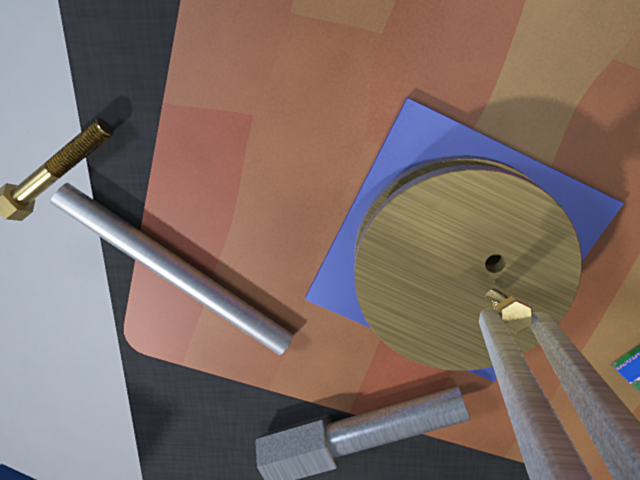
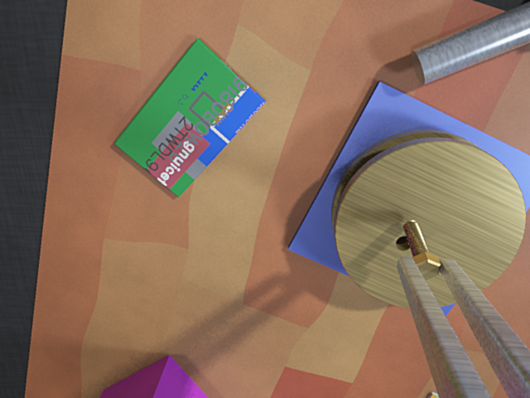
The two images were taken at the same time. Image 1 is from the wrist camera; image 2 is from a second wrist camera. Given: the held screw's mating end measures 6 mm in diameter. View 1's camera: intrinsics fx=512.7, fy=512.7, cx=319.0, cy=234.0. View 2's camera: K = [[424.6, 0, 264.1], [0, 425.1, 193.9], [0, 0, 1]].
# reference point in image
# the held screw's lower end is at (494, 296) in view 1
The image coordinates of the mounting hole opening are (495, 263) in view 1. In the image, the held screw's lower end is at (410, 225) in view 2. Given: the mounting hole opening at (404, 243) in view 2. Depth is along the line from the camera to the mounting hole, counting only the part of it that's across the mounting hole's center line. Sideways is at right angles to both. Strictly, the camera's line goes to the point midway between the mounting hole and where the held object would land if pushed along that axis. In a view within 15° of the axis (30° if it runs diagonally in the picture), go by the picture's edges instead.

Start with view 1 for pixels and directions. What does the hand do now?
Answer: Tilt the held screw's tail end 6.9 degrees left and 12.5 degrees farther from the camera, pivoting on its leading end. Shift the held screw 5.8 mm right and 8.7 mm closer to the camera. Then push it straight in.
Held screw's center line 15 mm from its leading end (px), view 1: (506, 307)
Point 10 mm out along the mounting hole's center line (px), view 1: (503, 276)
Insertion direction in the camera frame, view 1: [0.07, -0.36, 0.93]
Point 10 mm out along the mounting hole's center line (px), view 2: (409, 254)
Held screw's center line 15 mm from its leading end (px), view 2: (419, 250)
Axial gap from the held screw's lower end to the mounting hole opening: 4.4 mm
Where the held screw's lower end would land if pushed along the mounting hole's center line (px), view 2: (407, 221)
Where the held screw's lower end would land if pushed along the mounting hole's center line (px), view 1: (490, 290)

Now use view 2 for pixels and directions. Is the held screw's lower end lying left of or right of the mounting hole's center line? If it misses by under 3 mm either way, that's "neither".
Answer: Right

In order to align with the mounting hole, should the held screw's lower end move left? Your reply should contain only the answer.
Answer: Yes

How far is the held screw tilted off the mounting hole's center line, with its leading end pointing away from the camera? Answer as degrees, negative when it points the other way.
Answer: -12.6
